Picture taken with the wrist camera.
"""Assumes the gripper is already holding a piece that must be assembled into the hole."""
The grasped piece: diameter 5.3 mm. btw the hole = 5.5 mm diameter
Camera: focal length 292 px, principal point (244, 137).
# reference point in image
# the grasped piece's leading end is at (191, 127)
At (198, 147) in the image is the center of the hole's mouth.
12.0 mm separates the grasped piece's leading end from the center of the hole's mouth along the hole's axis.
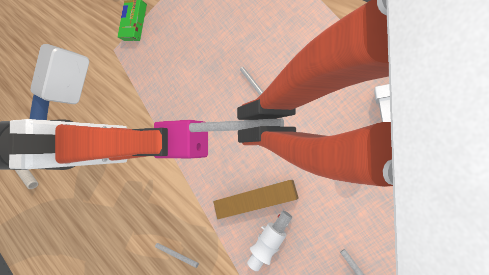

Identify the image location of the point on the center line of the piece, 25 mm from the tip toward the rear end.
(228, 125)
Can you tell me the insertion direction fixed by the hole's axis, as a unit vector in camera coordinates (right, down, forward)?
[-0.90, 0.02, 0.43]
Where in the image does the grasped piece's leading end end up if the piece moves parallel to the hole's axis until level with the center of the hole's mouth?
(175, 128)
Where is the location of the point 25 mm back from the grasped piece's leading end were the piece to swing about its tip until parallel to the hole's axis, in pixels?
(229, 125)
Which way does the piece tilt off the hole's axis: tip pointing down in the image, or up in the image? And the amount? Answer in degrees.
0°
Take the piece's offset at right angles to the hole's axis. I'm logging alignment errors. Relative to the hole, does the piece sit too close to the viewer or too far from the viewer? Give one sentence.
It sits too close to the viewer.
